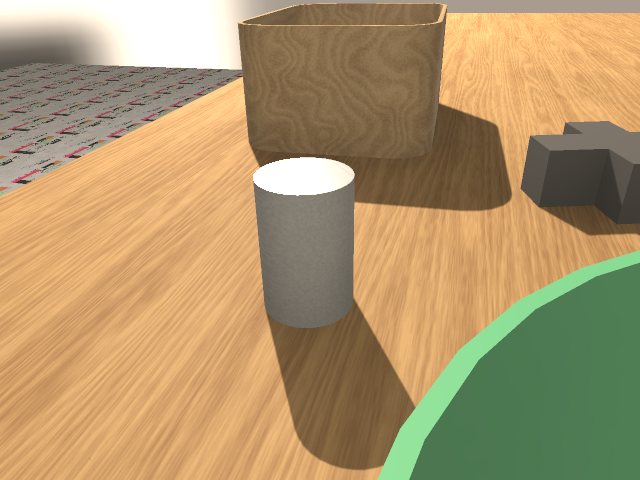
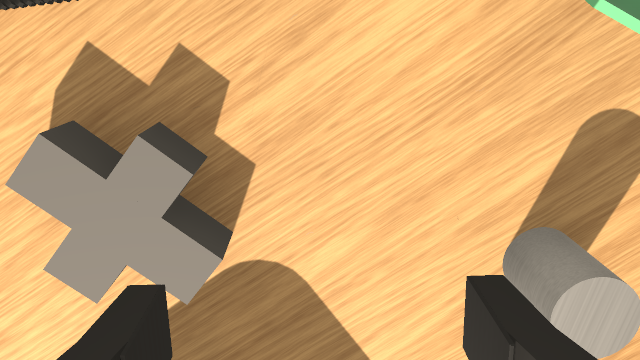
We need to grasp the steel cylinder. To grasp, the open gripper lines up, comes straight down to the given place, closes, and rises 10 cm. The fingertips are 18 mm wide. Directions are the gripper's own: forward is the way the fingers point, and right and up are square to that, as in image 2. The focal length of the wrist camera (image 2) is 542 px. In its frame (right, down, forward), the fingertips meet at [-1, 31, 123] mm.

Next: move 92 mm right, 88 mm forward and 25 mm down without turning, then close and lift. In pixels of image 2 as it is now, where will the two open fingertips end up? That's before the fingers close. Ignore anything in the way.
[462, 254] and [629, 249]

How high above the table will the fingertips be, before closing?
15 mm

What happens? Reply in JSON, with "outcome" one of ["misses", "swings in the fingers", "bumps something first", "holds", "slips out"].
{"outcome": "holds"}

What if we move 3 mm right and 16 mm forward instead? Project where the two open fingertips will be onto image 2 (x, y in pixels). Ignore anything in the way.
[196, 287] and [458, 280]

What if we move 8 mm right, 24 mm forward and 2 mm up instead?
[220, 265] and [468, 258]

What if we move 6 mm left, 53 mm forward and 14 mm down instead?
[196, 275] and [400, 270]

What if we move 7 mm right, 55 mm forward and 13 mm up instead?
[230, 193] and [440, 188]
